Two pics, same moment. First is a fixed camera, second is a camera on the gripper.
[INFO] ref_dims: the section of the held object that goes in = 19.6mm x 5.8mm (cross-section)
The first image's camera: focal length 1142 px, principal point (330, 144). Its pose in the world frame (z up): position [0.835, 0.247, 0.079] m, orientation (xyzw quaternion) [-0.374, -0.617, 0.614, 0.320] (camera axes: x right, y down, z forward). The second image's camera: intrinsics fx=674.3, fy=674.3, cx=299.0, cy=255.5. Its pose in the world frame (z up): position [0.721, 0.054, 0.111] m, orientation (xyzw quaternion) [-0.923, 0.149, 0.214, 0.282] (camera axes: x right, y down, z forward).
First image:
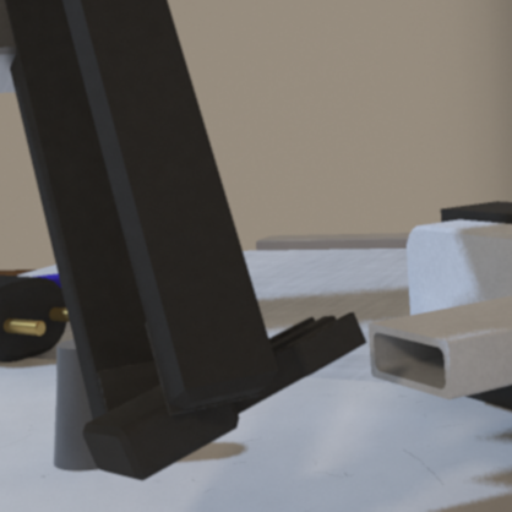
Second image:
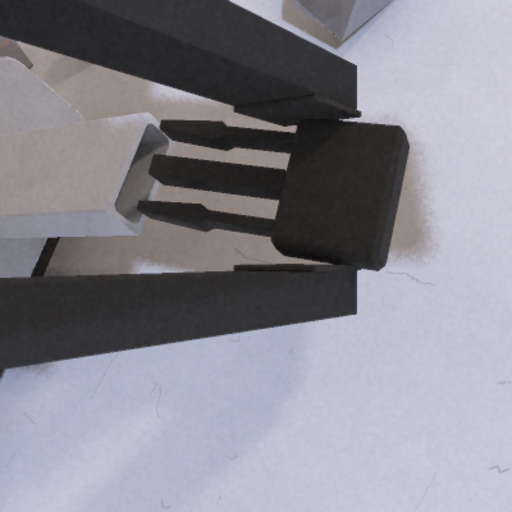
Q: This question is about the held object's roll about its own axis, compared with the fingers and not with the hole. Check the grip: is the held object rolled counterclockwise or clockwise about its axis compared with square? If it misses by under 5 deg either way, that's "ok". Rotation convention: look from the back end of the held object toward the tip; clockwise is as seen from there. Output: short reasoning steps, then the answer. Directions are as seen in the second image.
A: Across its tip, its midline runs from (143, 214) to (168, 125)
Square in the fingers, that would run from (150, 216) to (162, 121)
So it's rolled about 15° clockwise
=> Clockwise
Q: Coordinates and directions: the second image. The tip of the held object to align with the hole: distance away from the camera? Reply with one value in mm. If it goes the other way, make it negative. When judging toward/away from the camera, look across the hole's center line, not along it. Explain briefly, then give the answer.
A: The second image: tip at (156, 169), hole at (143, 173)
The first image: tip at (337, 329), hole at (407, 359)
Let g be the gap along the axis, d the offset away from the second image's camera, and s the offset downward in the second image
s ≈ -0.5 mm
In the second image it looks 2.5 mm out along the axis: 0.7 g + 0.71 d = 2.5
In the first image it looks 10.9 mm out along the axis: 0.82 g - 0.2 d + 0.53 s = 10.9
Solving: g = 11.7 mm, d = -8.0 mm
=> 8.0
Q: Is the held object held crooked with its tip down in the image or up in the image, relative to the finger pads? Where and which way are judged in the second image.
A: Up
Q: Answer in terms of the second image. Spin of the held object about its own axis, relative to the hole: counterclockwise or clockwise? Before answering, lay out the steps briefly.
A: Across its tip, its midline runs from (143, 214) to (168, 125)
Matched to the hole, that would run from (139, 210) to (172, 130)
So it's rolled about 12° counterclockwise
=> Counterclockwise
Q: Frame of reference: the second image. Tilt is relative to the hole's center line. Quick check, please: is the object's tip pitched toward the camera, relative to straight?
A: Yes
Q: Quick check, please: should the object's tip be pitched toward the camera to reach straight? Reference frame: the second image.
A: No
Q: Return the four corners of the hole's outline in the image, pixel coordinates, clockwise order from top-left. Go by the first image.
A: (372, 331), (443, 348), (446, 390), (375, 370)
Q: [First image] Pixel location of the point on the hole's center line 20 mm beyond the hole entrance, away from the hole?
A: (311, 380)
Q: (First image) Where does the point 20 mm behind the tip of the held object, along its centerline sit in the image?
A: (241, 381)
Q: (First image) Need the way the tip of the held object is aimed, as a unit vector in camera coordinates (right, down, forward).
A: [0.80, -0.35, 0.48]
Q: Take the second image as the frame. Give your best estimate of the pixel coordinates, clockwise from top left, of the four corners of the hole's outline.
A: (148, 120), (170, 140), (137, 227), (112, 208)
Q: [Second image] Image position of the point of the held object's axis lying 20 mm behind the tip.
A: (255, 182)
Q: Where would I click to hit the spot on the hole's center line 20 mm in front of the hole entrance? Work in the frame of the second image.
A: (219, 166)
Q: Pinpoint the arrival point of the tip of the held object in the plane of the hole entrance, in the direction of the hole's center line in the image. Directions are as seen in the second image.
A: (112, 173)
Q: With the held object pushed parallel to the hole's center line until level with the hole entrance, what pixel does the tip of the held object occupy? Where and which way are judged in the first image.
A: (390, 319)
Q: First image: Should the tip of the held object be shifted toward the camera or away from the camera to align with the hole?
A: Toward
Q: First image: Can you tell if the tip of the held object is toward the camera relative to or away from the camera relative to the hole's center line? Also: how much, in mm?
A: 2.6 mm away
